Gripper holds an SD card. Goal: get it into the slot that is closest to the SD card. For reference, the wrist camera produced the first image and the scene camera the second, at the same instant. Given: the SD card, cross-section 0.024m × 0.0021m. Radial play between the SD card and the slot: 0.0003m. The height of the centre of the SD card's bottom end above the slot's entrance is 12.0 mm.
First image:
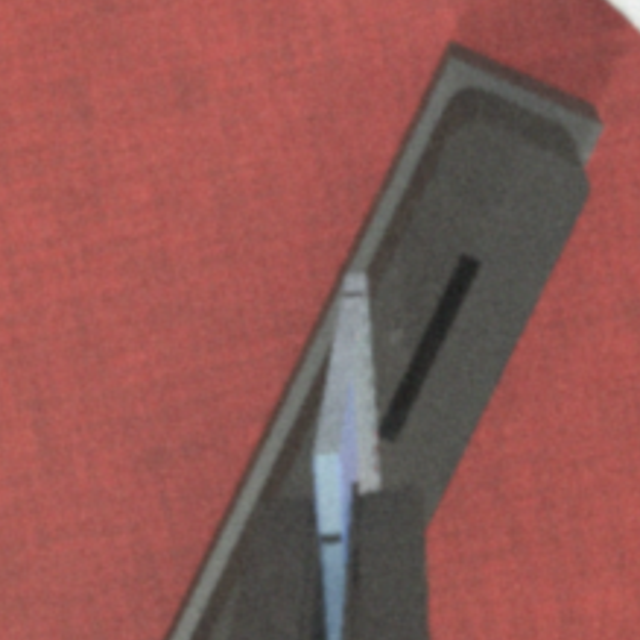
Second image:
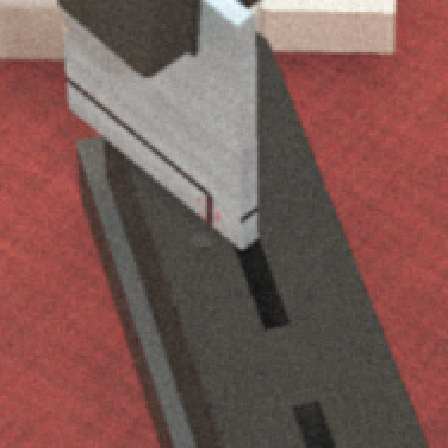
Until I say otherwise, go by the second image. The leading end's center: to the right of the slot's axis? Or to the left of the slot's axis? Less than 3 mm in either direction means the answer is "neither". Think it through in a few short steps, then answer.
Leading end at x=161, y=172, slot at x=242, y=233
Gap along the axis ≈ 12.0 mm
Pushed straight in, it lands at x=166, y=252
Its miss has a component of 77.2 px to the left
Scale that way ≈ 10.22 px/mm
Offset = 77.2 / 10.22 = 7.6 mm
So: left

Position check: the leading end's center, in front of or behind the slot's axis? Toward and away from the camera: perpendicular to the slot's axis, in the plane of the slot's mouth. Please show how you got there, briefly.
The second image: leading end at x=161, y=172, slot at x=242, y=233
The first image: leading end at x=363, y=377, slot at x=428, y=348
Let g be the gap along the axis, d the offset away from the second image's camera, and s the offset to the right in the second image
s ≈ -7.5 mm
In the second image it looks 6.0 mm out along the axis: 0.64 g + 0.77 d + 0.01 s = 6.0
In the first image it looks 2.6 mm out along the axis: 0.45 g - 0.69 d + 0.56 s = 2.6
Solving: g = 12.0 mm, d = -2.1 mm
So: in front

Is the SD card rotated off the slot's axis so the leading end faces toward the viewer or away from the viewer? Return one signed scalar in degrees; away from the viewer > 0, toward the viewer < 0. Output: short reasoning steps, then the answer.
If it were straight, the SD card would be seen about 41° from end-on
It's seen about 38° from end-on
Its tail end leans 41 - 38 = 3° toward the viewer, so its leading end points away from the viewer
So: 3

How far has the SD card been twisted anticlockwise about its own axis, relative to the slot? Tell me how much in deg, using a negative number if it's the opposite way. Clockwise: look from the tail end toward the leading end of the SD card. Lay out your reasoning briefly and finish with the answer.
Across its leading end, its midline runs from x=153, y=178 to x=169, y=166
Matched to the slot, that would run from x=151, y=174 to x=172, y=170
So it's rolled about 28° anticlockwise
So: 28

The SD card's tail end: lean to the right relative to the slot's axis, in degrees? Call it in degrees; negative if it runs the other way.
0
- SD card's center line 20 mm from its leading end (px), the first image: x=347, y=496
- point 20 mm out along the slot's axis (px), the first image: x=429, y=443
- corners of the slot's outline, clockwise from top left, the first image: x=462, y=253, x=482, y=261, x=394, y=443, x=374, y=435
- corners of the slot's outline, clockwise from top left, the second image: x=197, y=146, x=223, y=140, x=291, y=324, x=263, y=331
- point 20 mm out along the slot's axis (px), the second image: x=238, y=96
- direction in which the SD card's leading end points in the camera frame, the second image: [0.04, 0.65, 0.75]
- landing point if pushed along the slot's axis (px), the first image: x=367, y=325

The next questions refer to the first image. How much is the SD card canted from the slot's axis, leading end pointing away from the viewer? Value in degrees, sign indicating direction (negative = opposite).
-2

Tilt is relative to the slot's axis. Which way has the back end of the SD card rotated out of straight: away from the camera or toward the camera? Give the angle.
Away from the camera, 2°

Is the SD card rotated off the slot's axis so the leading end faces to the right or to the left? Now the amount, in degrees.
1° right
